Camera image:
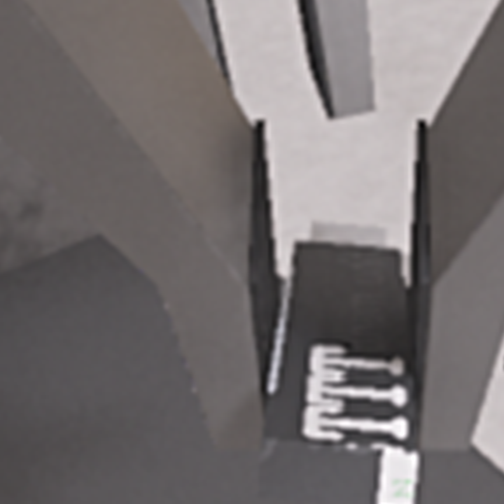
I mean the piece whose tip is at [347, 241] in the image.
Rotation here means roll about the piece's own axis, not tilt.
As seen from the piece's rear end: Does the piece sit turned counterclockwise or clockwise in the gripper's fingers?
Clockwise
